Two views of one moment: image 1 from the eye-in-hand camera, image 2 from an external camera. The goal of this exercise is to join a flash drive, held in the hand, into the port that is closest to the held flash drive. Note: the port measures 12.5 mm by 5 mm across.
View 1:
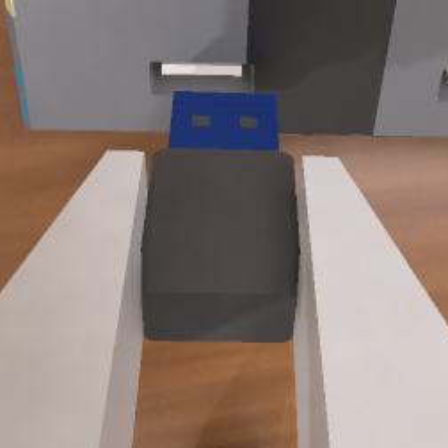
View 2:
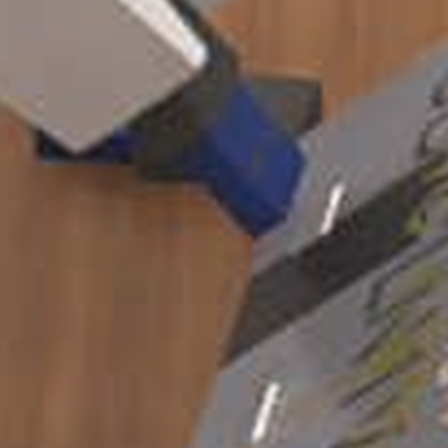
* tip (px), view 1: (225, 106)
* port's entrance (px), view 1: (201, 80)
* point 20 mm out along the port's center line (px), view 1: (198, 193)
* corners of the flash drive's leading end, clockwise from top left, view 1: (173, 89), (276, 93), (274, 123), (174, 120)
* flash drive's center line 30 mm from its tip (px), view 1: (219, 305)
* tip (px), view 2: (281, 200)
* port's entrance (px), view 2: (319, 209)
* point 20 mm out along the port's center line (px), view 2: (188, 67)
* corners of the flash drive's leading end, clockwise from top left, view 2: (276, 181), (309, 158), (286, 221), (252, 243)
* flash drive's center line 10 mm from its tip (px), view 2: (215, 128)
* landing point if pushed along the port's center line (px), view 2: (307, 229)
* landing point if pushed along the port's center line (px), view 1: (224, 86)
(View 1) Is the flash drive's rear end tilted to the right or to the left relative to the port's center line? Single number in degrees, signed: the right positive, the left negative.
-1
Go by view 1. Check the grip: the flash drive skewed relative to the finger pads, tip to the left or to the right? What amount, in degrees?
0 deg
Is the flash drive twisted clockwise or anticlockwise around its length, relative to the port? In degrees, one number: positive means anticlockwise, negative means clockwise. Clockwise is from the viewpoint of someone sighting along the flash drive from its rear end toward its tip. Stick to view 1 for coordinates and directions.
0
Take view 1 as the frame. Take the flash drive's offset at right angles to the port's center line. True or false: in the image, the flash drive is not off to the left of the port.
True
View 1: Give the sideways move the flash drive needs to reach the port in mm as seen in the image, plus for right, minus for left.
-3 mm
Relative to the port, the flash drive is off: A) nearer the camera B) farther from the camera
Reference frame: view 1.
B
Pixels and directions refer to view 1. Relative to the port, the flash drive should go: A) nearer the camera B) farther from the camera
A
